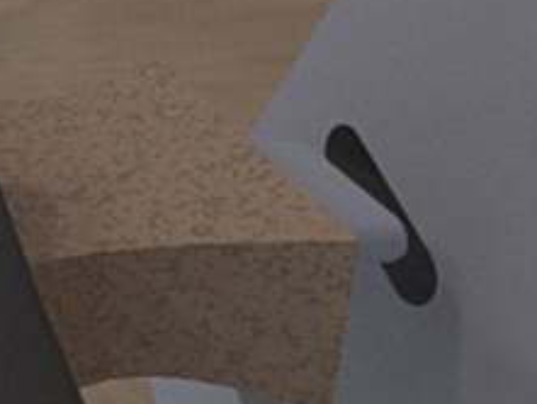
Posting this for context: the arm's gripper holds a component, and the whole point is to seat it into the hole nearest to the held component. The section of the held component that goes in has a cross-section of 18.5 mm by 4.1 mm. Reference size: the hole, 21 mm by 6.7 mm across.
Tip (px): (346, 195)
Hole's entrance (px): (375, 209)
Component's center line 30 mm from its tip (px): (51, 223)
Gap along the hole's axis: 5.2 mm
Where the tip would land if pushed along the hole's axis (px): (397, 197)
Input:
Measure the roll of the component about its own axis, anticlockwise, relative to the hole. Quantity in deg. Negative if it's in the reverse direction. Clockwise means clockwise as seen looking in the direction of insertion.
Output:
23
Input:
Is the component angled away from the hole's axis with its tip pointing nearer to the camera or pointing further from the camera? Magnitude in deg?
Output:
Nearer, 3 deg
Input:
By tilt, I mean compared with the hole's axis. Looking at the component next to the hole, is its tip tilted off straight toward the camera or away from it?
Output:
Its tip is tilted off toward the camera.
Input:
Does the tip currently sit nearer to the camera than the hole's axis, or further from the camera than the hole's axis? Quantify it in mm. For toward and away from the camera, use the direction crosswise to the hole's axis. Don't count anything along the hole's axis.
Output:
Nearer, 3.3 mm
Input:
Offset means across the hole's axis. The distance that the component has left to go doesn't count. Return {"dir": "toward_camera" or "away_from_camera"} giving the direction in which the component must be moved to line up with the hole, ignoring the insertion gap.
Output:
{"dir": "away_from_camera"}
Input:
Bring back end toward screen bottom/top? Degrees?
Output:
Toward screen top, 7°
